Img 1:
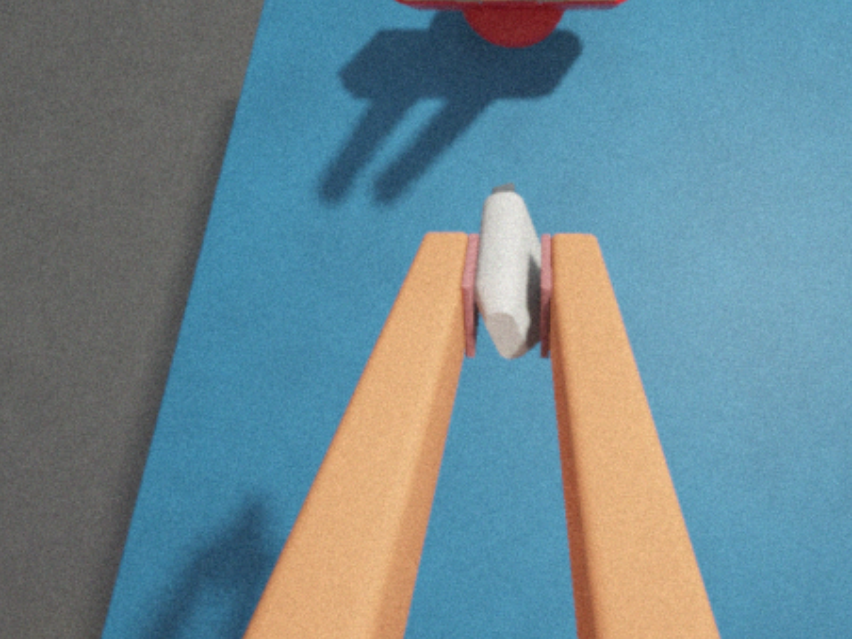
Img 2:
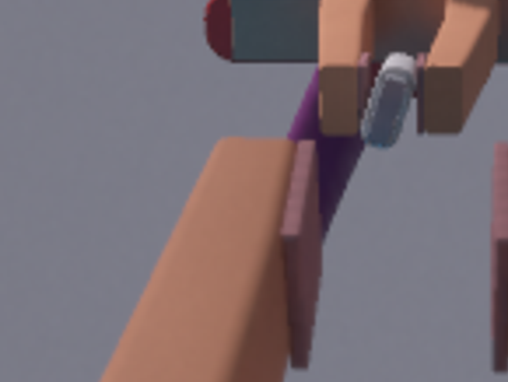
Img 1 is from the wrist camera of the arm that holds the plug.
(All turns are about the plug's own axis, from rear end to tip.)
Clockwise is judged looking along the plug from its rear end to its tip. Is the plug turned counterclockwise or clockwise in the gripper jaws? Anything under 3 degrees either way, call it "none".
Counterclockwise
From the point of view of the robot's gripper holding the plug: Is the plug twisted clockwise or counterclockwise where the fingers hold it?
Counterclockwise
